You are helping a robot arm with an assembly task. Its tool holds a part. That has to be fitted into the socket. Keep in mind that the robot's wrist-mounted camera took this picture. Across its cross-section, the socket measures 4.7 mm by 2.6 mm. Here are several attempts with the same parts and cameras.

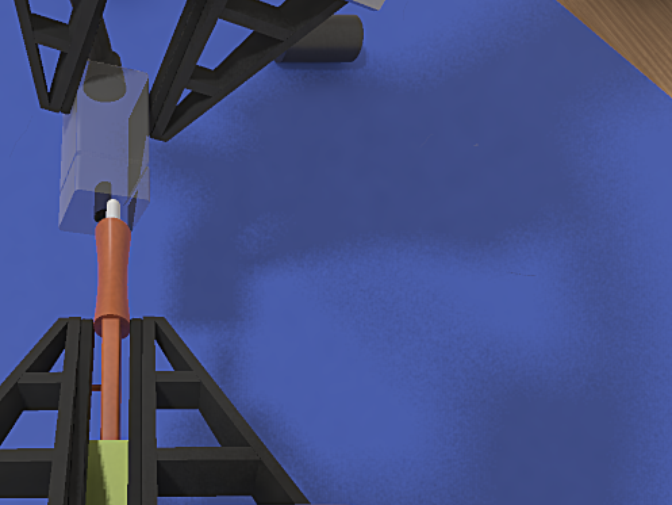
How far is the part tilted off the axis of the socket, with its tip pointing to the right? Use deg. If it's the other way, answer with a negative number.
0

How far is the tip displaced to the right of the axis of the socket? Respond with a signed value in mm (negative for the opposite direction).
1.6

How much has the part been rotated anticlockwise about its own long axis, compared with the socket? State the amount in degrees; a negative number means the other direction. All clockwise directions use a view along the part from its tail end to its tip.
18

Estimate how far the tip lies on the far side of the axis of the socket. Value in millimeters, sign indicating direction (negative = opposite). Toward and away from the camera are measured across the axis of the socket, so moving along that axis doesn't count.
-5.1

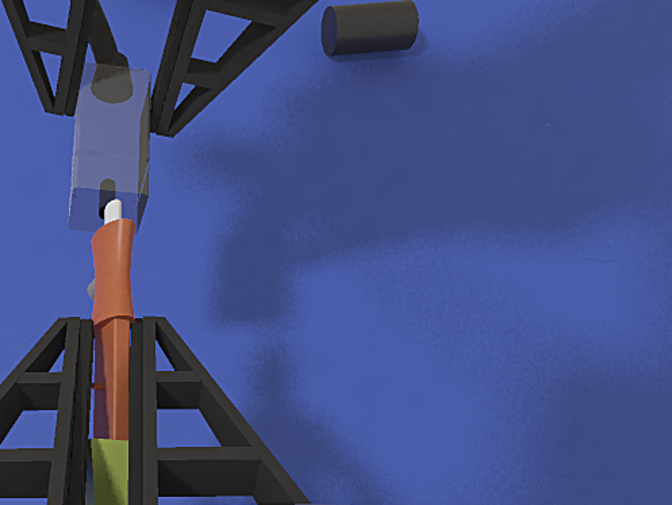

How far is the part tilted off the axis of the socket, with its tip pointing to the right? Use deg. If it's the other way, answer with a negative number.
-2

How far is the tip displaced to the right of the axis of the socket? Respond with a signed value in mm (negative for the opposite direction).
1.0

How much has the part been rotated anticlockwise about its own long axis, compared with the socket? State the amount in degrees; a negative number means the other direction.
-16

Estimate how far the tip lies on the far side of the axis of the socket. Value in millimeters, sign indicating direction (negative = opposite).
-7.1

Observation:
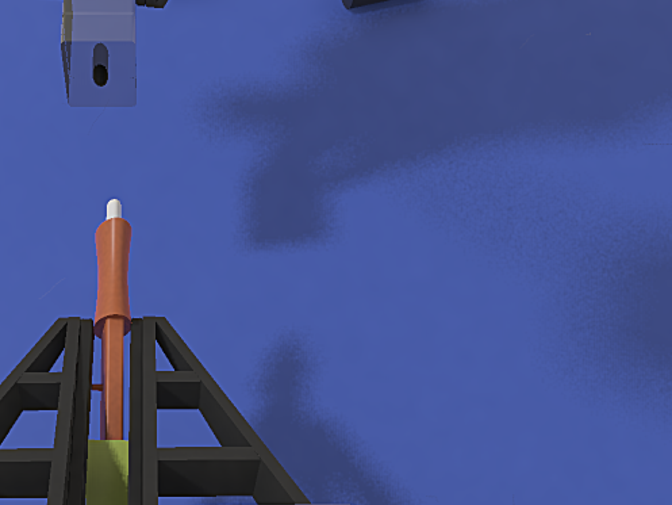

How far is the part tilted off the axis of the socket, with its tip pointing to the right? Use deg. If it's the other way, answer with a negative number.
0

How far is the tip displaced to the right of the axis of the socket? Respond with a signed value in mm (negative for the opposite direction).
2.4

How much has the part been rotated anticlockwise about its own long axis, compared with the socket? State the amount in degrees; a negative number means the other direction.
-9

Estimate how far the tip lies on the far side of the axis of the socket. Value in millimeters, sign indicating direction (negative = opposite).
2.5
